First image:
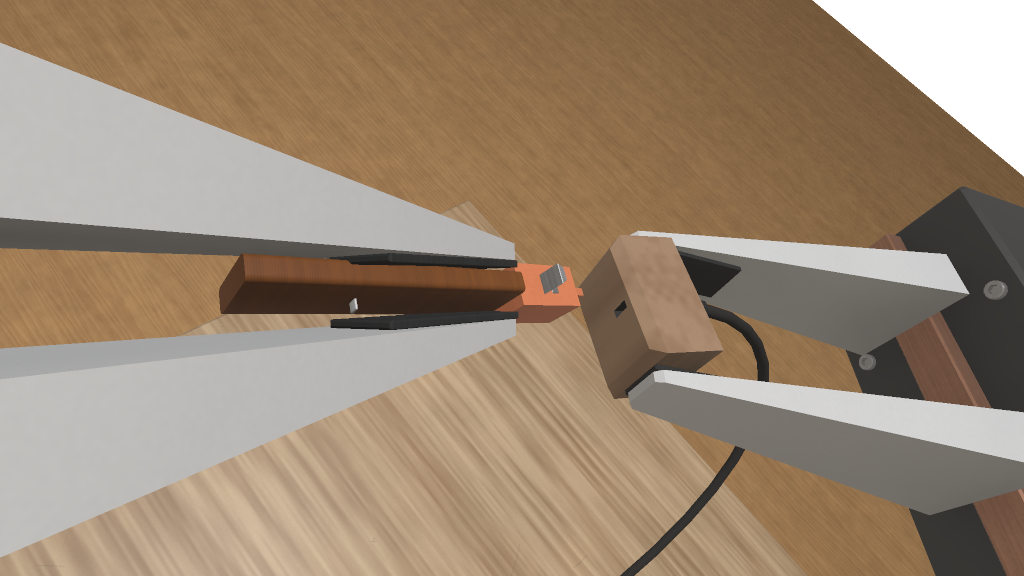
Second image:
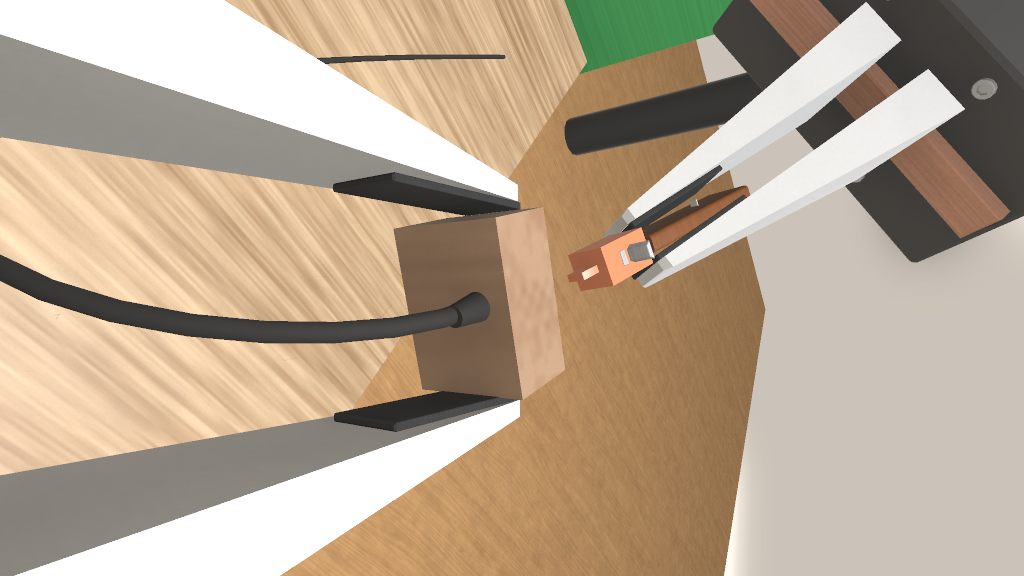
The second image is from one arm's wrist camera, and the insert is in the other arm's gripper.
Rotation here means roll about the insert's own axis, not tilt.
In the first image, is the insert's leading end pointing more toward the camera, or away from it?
away
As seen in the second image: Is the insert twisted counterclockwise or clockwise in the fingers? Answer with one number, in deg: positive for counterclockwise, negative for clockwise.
-22
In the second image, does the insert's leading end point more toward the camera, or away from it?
toward
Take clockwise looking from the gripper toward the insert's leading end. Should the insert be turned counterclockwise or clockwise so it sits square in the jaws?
clockwise
